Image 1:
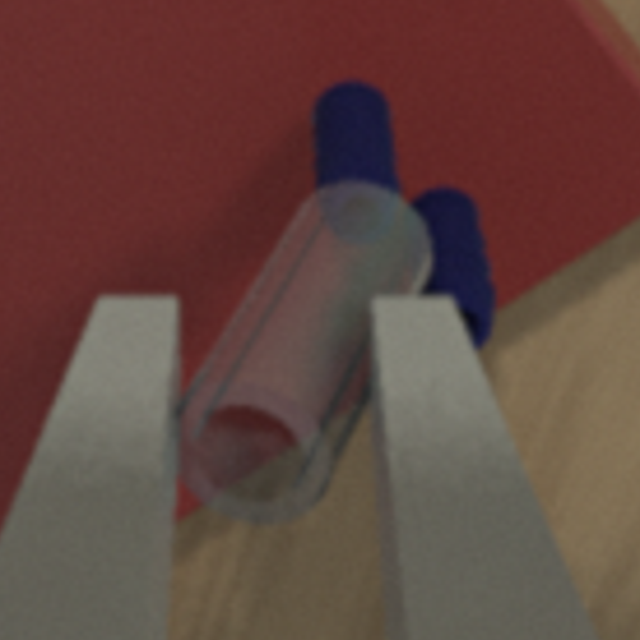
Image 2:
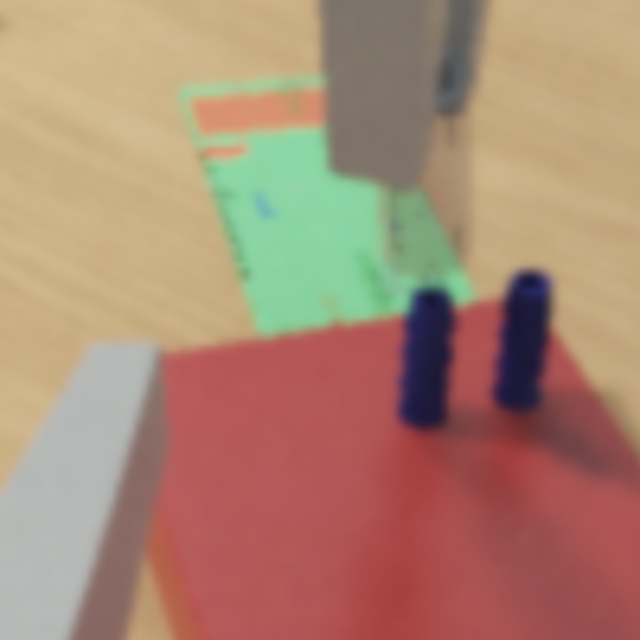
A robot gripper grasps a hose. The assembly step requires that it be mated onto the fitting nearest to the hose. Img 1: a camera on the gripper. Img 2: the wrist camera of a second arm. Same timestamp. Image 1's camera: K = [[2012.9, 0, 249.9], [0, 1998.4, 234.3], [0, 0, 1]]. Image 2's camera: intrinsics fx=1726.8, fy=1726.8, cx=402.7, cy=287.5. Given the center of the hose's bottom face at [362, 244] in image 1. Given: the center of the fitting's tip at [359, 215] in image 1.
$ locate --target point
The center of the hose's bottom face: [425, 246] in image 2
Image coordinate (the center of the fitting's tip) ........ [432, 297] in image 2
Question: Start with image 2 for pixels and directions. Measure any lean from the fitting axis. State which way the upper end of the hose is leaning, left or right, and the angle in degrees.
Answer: Left, 4 degrees
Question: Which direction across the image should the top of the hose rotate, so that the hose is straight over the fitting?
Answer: Right
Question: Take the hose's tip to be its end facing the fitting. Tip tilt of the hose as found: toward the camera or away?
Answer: As found, the tip is tilted 16° away from the camera.
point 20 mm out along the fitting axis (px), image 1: [370, 343]
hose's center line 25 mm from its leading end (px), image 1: [268, 417]
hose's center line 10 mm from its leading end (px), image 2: [423, 192]
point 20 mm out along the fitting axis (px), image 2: [444, 161]
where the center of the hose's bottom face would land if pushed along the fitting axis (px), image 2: [421, 295]
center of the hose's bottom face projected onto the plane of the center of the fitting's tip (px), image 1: [358, 200]
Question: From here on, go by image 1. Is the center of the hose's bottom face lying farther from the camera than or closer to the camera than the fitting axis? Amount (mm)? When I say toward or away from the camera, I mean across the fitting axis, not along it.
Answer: closer, 1.4 mm
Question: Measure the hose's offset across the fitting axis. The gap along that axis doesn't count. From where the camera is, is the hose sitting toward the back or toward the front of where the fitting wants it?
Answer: front
